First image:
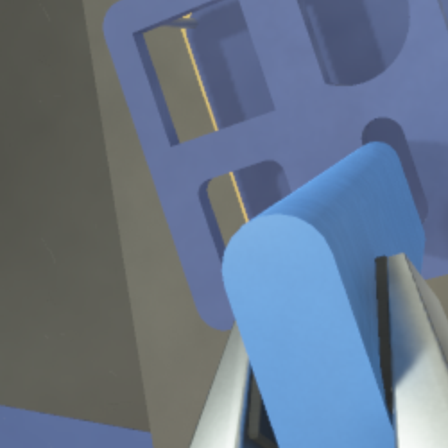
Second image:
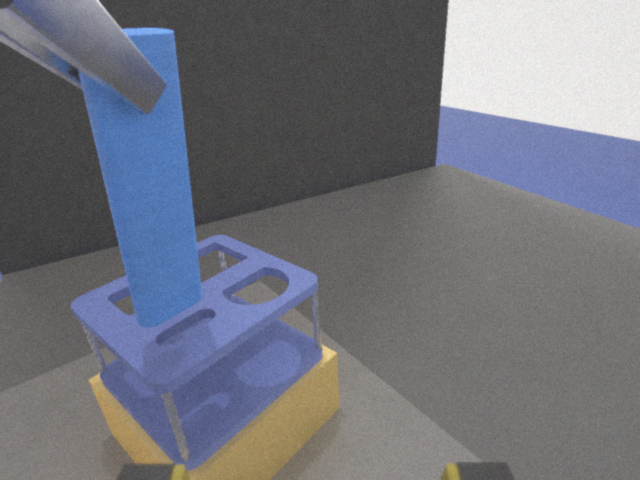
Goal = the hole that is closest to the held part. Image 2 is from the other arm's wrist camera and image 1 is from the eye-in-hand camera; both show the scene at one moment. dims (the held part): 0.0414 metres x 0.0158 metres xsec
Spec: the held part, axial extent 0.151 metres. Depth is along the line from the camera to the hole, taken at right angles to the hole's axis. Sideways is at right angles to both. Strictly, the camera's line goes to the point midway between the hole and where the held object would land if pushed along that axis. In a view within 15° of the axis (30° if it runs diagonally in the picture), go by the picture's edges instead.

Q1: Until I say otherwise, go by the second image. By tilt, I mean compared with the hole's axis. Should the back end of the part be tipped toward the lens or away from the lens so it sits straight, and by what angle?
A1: Away from the lens, 9°
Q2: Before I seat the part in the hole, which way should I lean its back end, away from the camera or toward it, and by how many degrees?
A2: Away from the camera, by 9 degrees.
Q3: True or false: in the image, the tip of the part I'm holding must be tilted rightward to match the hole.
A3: True
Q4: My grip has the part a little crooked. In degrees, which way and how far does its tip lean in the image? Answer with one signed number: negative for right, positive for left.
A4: 4°
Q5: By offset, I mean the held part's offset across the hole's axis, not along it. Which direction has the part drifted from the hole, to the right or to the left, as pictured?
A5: It has drifted to the left.
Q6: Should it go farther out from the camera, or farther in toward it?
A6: Farther out from the camera, 2.8 mm.
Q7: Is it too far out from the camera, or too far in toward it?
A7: Too far in toward the camera, 2.8 mm.
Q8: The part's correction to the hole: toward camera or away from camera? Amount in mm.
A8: Away from camera, 2.8 mm.
